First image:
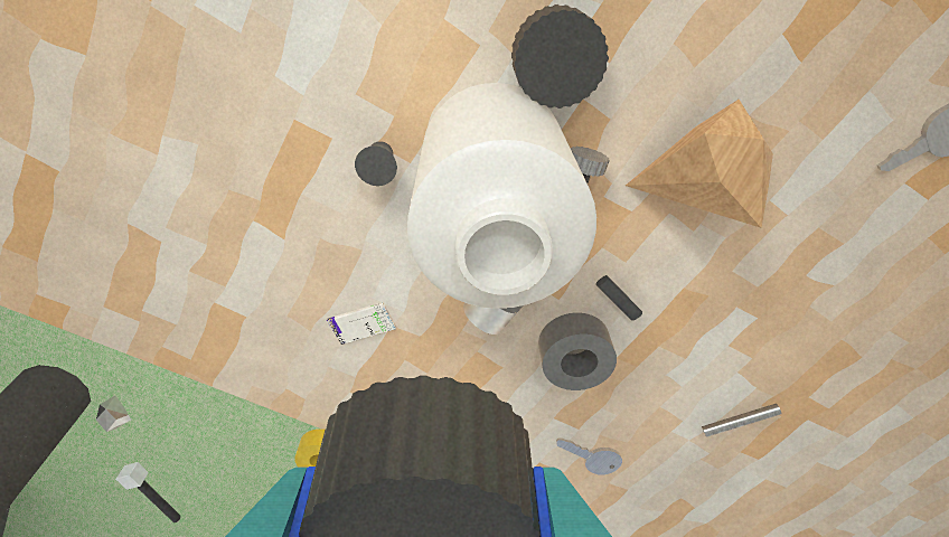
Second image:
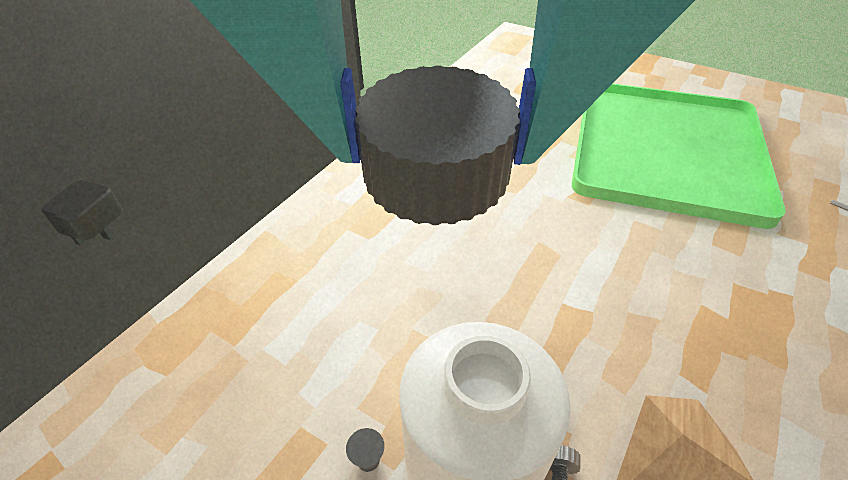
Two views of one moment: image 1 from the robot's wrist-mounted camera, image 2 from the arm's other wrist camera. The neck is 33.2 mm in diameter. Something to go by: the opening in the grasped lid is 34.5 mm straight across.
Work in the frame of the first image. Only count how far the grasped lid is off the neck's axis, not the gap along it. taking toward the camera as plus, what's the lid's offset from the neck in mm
+10.2 mm

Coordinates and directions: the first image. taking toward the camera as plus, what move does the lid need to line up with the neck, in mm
-10.2 mm

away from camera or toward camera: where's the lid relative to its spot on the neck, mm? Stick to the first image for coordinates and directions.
toward camera, 10.2 mm

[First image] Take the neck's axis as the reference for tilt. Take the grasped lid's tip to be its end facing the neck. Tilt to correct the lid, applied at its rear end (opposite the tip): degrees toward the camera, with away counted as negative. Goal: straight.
4°

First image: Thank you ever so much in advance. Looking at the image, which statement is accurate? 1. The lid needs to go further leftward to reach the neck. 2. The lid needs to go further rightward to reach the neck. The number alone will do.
2

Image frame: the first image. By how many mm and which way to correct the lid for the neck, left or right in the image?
20.1 mm right
